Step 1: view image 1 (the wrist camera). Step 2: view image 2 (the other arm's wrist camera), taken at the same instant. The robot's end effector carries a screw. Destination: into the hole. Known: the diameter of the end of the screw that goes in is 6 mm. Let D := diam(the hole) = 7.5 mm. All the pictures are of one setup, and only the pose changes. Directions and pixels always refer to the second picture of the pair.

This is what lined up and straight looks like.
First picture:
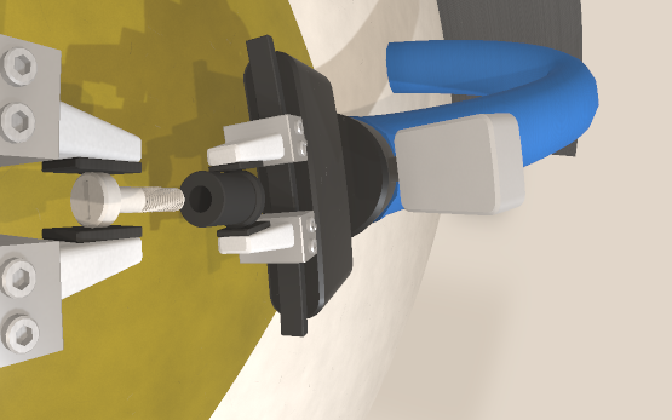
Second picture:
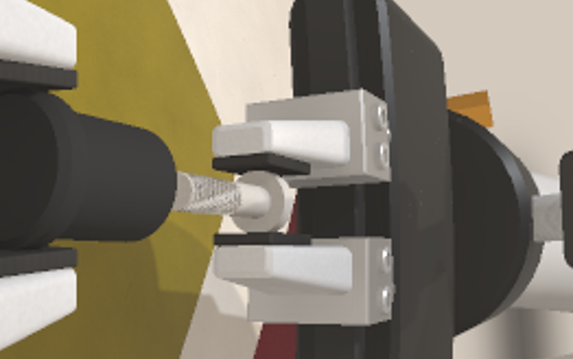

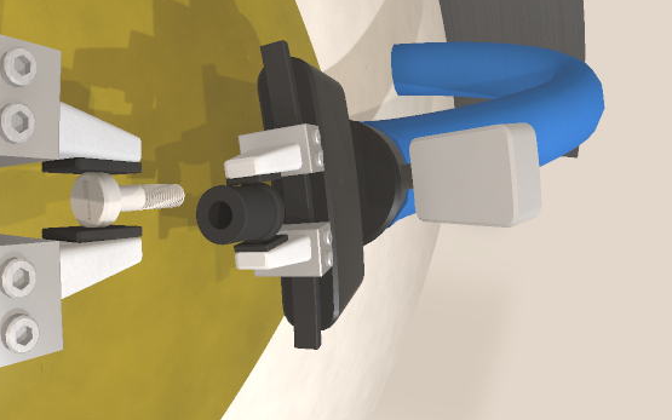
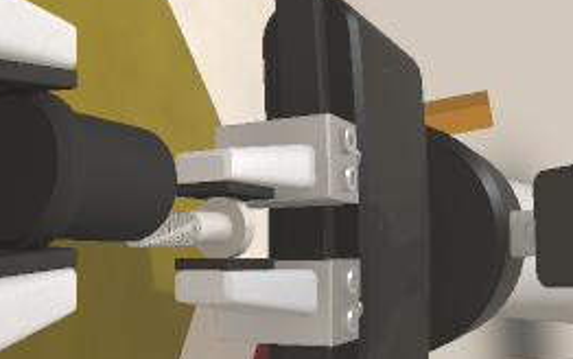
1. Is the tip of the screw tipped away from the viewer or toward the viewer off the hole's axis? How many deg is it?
0 deg
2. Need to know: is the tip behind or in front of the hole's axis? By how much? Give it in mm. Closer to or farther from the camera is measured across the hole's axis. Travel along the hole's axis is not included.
Behind, 6.4 mm
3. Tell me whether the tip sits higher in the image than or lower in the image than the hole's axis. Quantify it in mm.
Lower, 6.1 mm
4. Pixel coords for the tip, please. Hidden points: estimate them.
(133, 227)
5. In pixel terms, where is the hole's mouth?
(130, 184)
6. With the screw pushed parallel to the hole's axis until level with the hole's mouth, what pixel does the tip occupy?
(90, 224)
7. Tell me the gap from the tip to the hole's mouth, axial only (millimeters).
10.2 mm

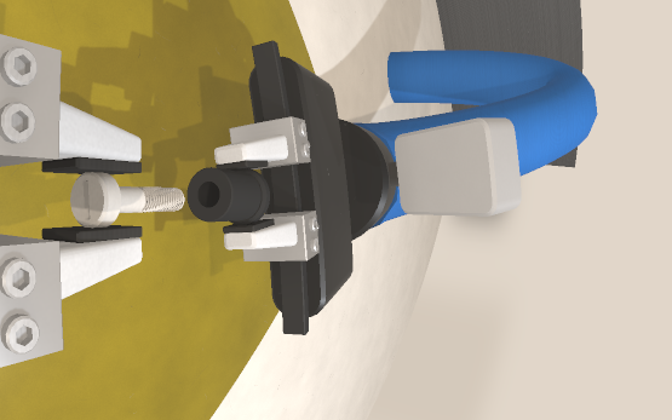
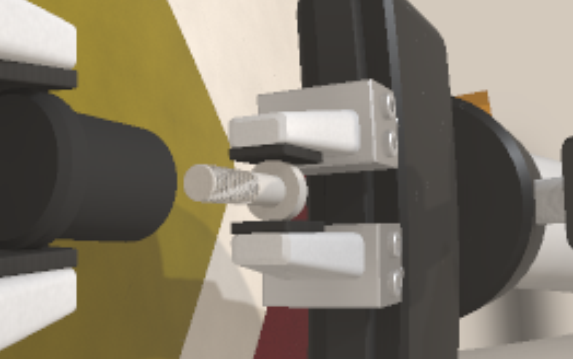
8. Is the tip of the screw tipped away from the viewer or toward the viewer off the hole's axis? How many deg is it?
0 deg
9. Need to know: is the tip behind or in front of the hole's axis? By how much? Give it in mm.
In front, 0.2 mm
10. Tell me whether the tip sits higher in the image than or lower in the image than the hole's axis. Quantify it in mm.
Higher, 1.8 mm
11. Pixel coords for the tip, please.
(198, 182)
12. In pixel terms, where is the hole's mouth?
(130, 184)
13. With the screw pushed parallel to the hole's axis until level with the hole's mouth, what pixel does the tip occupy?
(133, 171)
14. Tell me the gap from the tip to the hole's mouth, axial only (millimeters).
16.8 mm

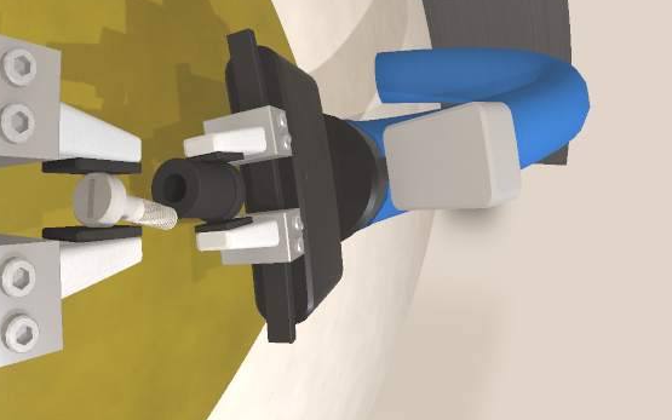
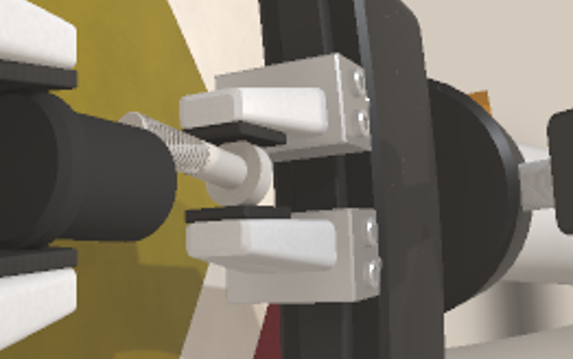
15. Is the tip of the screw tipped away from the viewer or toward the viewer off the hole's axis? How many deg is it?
Away, 7 deg
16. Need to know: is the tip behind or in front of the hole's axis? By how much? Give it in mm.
Behind, 3.1 mm
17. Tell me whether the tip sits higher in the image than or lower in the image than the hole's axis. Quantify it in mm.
Higher, 7.3 mm
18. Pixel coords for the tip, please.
(128, 130)
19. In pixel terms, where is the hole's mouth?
(130, 184)
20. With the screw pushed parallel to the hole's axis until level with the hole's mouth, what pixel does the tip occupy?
(122, 129)
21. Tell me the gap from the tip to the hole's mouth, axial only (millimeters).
1.3 mm
